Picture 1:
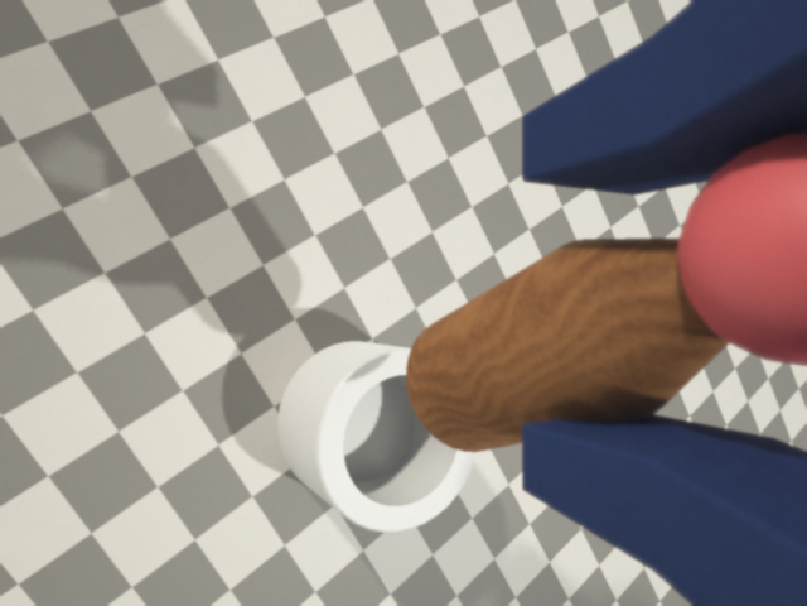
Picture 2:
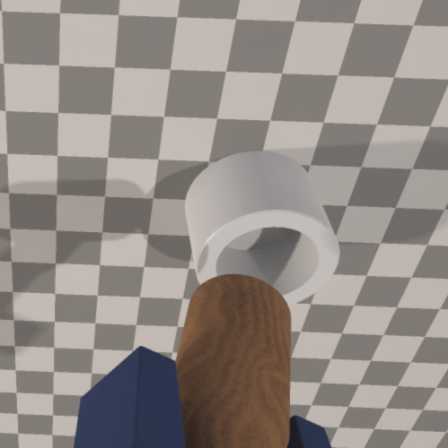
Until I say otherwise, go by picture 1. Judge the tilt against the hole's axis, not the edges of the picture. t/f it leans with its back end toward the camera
true

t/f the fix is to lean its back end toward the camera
false

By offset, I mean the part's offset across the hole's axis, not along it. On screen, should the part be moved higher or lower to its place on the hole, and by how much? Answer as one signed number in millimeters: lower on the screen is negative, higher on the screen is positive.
-11.5 mm

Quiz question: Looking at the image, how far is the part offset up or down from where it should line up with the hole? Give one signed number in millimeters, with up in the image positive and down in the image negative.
+11.5 mm

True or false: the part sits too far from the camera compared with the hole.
False

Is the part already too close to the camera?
Yes

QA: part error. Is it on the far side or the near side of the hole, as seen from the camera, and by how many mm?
Near side, 4.9 mm

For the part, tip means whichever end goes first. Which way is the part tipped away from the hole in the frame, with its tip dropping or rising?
dropping
